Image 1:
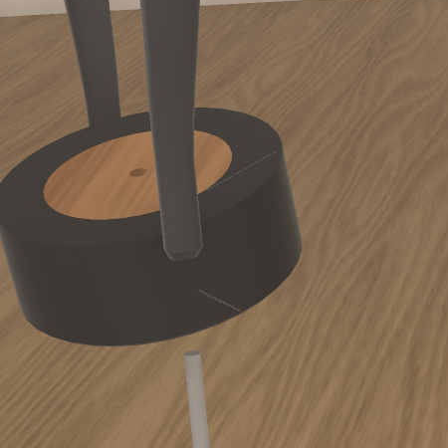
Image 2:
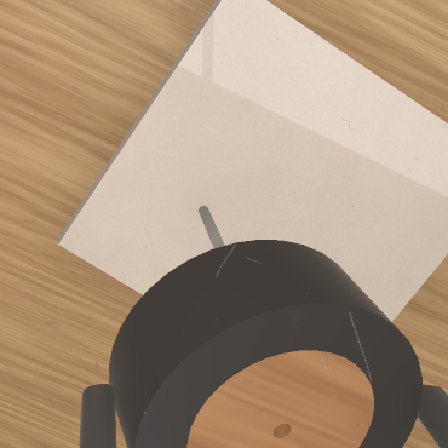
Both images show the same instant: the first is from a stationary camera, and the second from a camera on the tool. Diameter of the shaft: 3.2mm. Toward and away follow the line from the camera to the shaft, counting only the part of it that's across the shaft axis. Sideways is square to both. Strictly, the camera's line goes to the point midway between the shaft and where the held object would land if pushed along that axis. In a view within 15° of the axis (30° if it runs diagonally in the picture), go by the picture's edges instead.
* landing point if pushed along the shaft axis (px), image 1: (170, 350)
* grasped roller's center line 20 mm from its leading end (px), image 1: (139, 180)
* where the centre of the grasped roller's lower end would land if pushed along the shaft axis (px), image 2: (224, 316)
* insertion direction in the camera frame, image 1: [0.06, 0.98, 0.21]
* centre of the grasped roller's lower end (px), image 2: (237, 352)
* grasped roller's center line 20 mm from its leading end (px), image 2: (278, 424)
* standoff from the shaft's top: 16.2 mm
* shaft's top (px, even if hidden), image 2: (243, 303)
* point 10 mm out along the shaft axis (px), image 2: (252, 324)
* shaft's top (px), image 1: (192, 353)
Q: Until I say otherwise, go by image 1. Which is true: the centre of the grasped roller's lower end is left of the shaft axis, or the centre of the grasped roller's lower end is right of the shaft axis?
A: left
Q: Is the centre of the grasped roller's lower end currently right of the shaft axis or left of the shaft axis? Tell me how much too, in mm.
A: left, 4.1 mm
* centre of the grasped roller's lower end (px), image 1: (162, 270)
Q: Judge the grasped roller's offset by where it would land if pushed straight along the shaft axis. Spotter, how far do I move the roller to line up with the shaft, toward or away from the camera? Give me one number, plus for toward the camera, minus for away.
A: +3.5 mm
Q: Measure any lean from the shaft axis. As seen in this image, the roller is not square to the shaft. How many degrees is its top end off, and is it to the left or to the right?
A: 7 degrees, to the left
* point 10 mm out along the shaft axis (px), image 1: (187, 303)
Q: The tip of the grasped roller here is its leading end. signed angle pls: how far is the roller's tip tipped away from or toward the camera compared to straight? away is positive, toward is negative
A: +14°
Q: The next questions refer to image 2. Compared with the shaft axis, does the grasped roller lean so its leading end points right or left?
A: left
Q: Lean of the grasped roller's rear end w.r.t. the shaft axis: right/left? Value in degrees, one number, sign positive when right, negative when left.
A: 7
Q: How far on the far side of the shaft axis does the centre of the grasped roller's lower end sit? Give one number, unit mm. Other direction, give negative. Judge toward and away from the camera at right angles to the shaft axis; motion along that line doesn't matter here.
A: 1.5
